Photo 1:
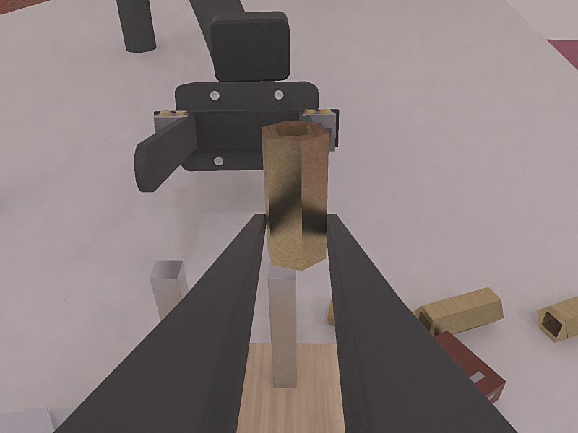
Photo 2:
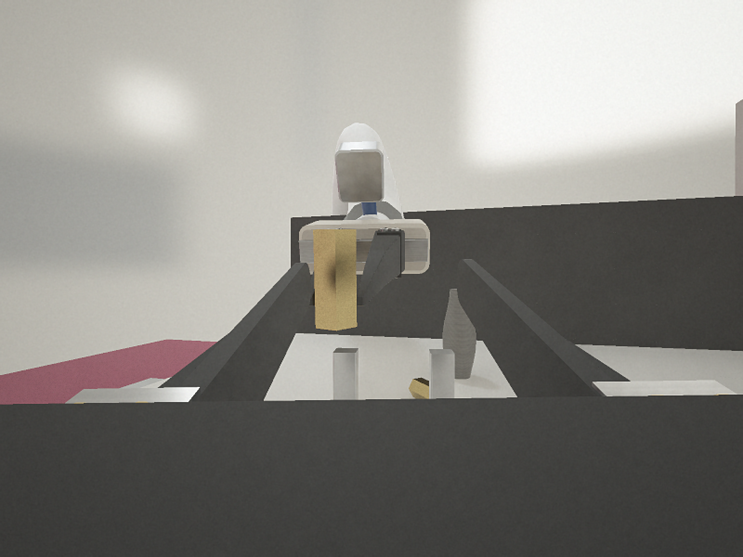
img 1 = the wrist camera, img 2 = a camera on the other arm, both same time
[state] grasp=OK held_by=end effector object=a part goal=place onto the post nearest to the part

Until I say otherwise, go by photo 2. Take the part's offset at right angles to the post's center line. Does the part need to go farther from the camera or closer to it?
Closer to the camera, by 4.5 mm.
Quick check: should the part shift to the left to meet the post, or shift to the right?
It should shift to the right.
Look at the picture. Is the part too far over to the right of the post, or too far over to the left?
left
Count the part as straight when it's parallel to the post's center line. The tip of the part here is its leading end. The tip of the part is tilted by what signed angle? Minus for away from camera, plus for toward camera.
-7°
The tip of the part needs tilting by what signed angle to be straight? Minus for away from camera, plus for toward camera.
+7°
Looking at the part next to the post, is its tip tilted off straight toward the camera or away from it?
Its tip is tilted off away from the camera.
